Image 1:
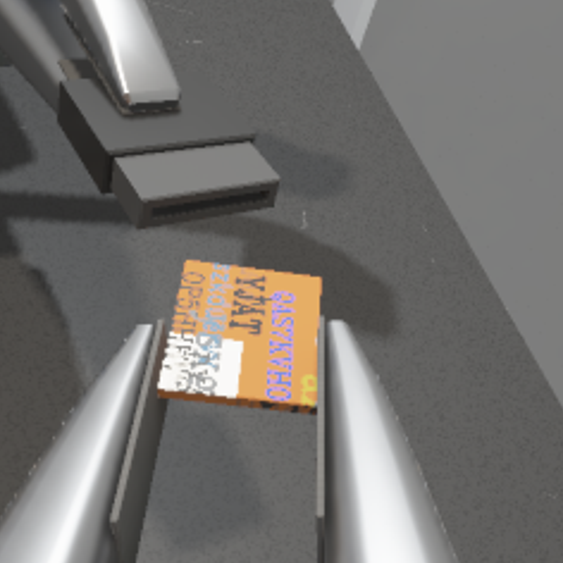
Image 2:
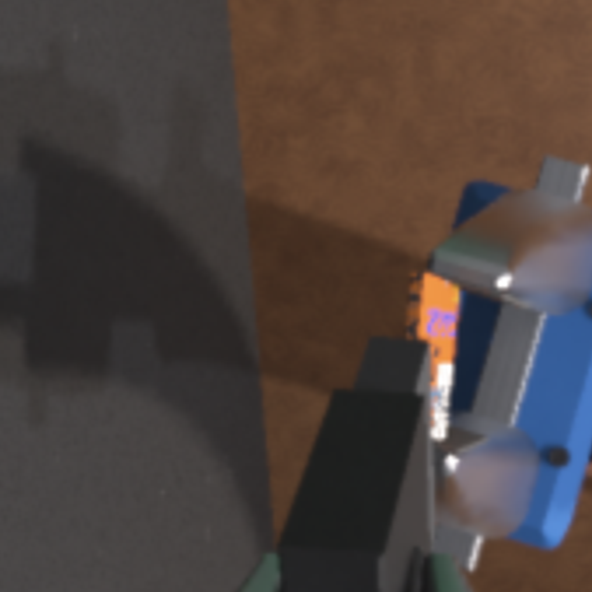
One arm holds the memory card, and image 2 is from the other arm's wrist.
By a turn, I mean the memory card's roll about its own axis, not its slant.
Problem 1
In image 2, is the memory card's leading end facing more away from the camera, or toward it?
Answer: toward
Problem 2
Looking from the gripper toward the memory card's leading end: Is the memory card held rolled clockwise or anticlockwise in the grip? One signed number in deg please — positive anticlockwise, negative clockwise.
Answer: -10
